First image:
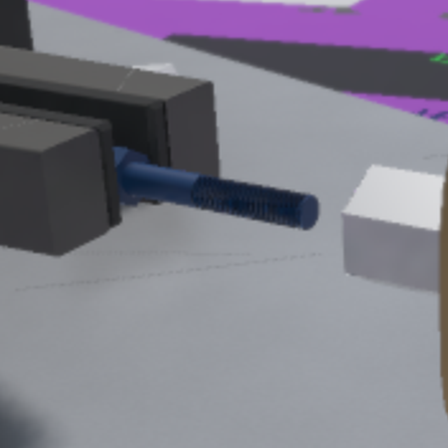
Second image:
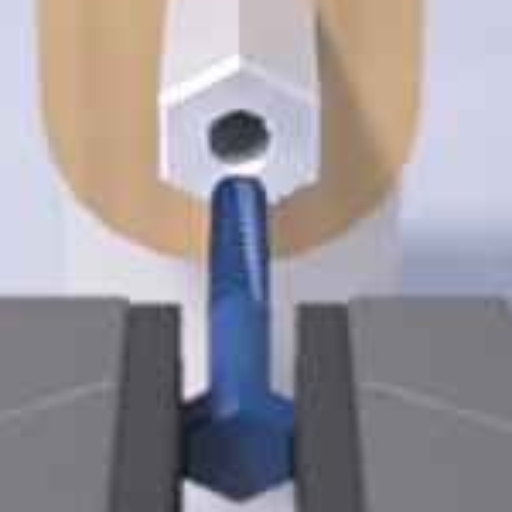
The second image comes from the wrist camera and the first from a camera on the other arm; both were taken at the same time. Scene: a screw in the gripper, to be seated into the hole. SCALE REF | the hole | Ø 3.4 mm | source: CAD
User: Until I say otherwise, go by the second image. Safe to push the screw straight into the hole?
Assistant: Yes. It's lined up and straight, so slide it straight in.
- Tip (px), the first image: (310, 212)
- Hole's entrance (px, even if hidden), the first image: (369, 224)
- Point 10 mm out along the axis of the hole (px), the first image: (267, 204)
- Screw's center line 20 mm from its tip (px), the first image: (122, 176)
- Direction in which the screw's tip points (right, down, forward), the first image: [0.82, 0.23, -0.52]
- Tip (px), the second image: (238, 196)
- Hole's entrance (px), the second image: (239, 141)
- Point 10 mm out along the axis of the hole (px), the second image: (238, 242)
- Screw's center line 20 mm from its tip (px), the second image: (238, 444)
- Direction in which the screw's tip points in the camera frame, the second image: [0.00, -0.35, 0.94]
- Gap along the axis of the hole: 5.7 mm
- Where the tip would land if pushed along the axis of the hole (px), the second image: (239, 141)
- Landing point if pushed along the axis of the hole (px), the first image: (369, 224)
